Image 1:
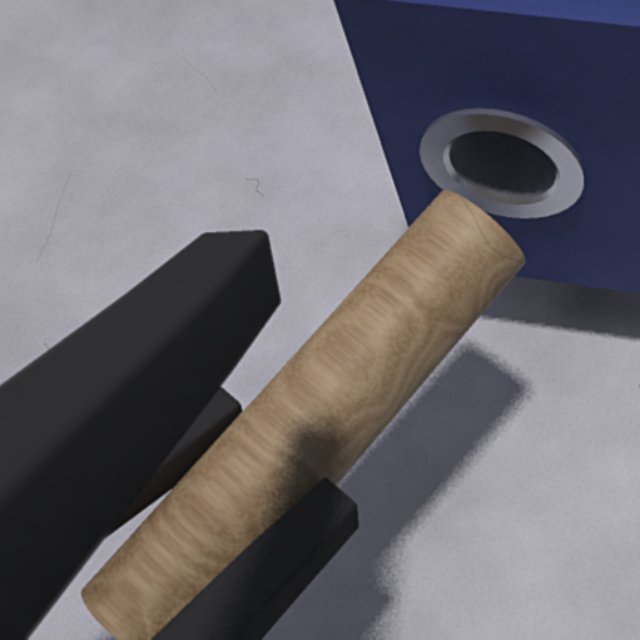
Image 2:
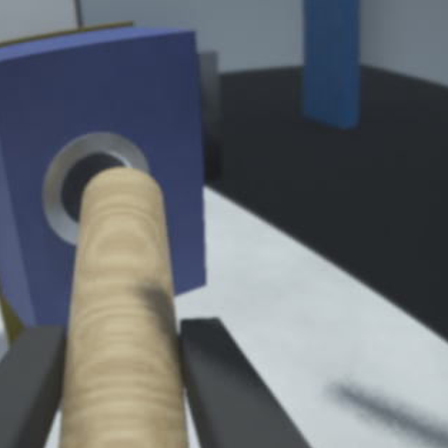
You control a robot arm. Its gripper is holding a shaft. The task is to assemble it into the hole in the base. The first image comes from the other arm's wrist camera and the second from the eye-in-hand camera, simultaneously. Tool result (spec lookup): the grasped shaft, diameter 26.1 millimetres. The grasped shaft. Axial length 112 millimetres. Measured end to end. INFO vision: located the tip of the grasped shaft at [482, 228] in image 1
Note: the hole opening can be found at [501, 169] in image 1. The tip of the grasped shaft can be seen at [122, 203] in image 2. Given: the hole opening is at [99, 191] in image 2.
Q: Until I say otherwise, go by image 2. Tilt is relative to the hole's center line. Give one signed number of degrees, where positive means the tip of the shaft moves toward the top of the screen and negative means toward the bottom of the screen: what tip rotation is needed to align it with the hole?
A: -25
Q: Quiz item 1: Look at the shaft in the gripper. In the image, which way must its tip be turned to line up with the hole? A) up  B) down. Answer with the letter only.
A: B
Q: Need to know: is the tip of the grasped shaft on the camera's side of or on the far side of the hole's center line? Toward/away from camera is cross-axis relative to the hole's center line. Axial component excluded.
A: camera's side
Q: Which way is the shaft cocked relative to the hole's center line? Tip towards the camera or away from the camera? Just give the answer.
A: away
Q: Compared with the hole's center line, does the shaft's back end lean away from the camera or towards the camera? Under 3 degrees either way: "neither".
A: towards
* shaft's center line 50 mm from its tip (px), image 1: [340, 391]
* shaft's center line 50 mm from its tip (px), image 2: [123, 300]
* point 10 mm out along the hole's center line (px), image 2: [111, 199]
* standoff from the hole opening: 18.6 mm
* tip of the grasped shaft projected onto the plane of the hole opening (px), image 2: [97, 188]
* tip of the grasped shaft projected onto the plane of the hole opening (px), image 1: [499, 166]
